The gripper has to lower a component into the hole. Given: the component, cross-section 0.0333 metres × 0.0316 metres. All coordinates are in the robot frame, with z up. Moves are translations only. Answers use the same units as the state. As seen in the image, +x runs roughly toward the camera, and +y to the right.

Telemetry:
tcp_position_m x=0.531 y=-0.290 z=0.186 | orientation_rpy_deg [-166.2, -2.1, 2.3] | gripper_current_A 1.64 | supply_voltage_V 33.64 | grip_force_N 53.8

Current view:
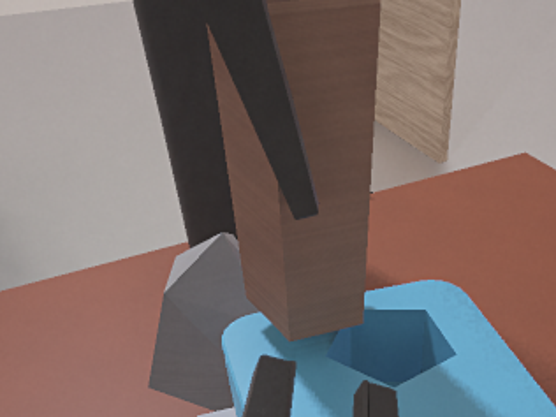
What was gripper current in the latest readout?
1.64 A
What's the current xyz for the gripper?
x=0.531 y=-0.290 z=0.186
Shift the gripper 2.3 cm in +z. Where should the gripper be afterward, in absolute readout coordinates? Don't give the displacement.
x=0.531 y=-0.290 z=0.209
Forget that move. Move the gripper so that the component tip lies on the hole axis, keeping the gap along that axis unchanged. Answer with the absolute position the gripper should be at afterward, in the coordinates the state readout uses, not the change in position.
x=0.543 y=-0.268 z=0.186
